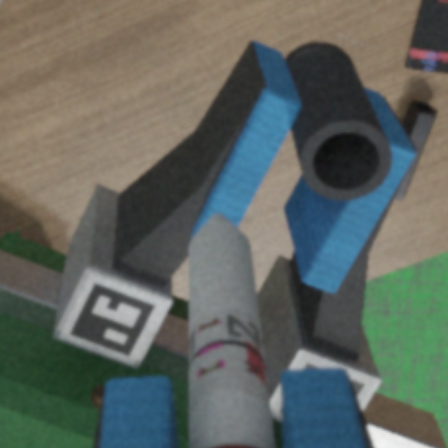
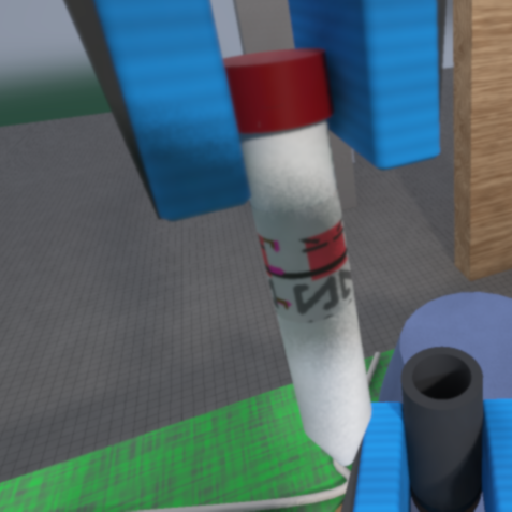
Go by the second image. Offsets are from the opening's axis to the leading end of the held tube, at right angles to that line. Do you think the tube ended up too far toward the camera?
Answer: Yes

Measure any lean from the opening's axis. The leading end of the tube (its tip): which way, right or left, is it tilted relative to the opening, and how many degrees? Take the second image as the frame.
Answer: Right, 2°

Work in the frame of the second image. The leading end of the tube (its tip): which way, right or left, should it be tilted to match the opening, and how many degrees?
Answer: Left, 2°

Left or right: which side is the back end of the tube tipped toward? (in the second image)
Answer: Left

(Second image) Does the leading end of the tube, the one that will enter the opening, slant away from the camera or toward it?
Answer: toward

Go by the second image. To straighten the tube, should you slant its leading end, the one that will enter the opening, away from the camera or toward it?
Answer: away

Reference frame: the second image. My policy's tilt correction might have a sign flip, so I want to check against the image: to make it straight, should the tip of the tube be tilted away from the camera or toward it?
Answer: The tip should be tilted away from the camera.

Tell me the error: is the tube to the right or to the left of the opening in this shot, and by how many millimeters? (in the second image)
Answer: To the left, 17.0 millimeters
